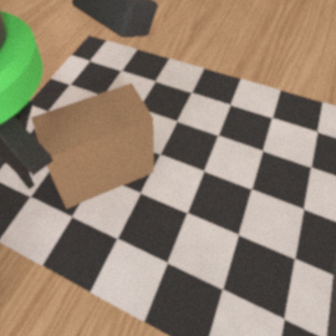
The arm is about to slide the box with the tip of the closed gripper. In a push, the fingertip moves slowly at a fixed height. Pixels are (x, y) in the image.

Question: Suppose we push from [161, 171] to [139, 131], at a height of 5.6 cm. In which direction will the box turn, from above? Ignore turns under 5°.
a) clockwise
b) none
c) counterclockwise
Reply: c
